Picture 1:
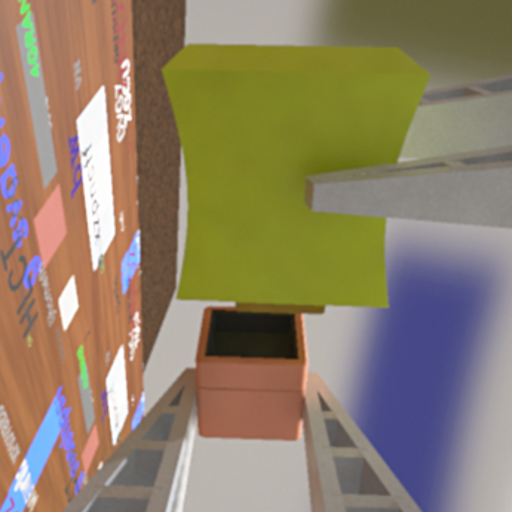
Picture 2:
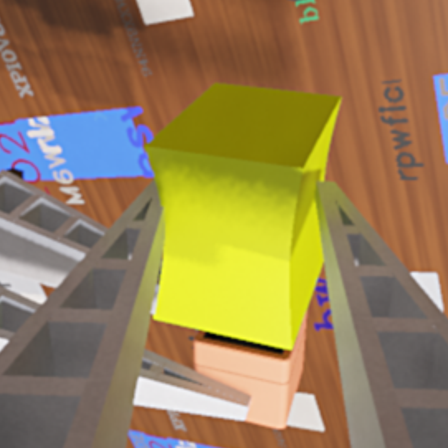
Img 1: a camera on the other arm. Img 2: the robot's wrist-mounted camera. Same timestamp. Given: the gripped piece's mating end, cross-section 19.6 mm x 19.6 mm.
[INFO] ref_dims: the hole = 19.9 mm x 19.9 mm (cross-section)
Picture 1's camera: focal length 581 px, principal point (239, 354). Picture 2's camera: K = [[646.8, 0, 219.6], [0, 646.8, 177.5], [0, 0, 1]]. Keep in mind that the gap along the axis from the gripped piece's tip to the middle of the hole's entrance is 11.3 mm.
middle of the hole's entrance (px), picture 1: (252, 332)
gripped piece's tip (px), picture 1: (279, 292)
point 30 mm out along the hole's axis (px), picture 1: (256, 215)
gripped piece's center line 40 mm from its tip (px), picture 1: (290, 111)
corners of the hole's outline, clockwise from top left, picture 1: (214, 311), (291, 313), (294, 357), (208, 354)
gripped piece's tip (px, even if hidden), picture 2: (247, 300)
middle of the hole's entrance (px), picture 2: (252, 320)
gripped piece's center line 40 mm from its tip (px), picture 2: (251, 158)
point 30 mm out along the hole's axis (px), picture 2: (255, 225)
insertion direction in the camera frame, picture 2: [0.00, 0.89, 0.45]
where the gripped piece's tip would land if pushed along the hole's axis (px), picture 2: (246, 334)
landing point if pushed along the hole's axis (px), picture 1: (277, 333)

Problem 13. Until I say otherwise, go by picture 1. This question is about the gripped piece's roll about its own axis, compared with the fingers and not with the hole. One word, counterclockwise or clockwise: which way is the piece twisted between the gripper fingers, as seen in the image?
clockwise

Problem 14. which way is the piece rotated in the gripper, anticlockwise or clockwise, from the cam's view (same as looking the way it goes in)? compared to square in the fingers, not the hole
clockwise

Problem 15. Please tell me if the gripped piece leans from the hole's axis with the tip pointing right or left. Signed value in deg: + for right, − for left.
0

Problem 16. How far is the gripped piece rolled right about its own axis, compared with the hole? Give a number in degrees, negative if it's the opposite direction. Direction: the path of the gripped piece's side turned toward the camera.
-1
